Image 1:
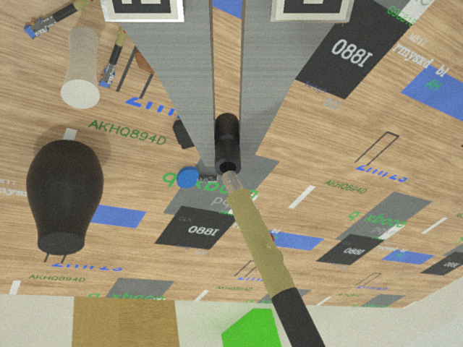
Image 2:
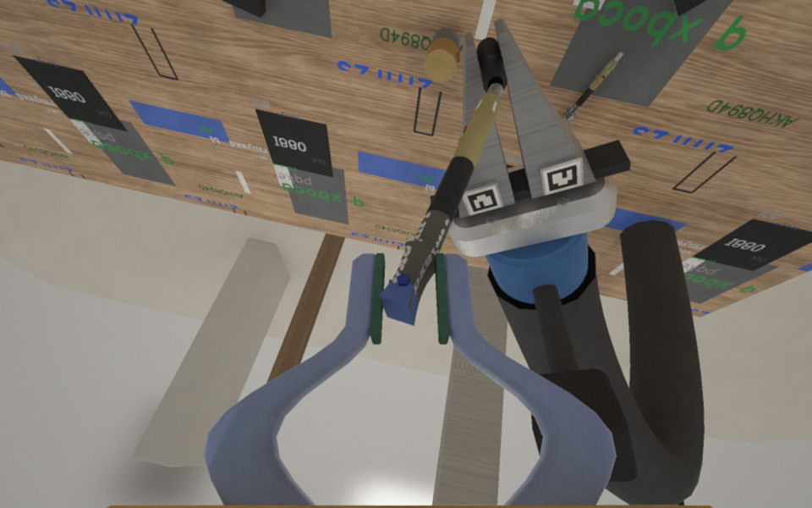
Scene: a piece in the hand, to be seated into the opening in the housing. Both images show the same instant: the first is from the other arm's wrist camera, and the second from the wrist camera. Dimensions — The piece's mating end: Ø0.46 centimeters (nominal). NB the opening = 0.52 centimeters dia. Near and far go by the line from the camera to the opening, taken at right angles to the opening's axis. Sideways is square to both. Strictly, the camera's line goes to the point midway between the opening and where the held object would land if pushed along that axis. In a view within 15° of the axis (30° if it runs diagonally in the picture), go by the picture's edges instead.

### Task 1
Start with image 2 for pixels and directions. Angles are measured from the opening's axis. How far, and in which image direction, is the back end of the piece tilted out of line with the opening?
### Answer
20° to the left

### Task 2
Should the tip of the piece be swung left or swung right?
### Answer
It should be swung left.

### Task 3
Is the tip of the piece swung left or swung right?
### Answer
It's swung right.
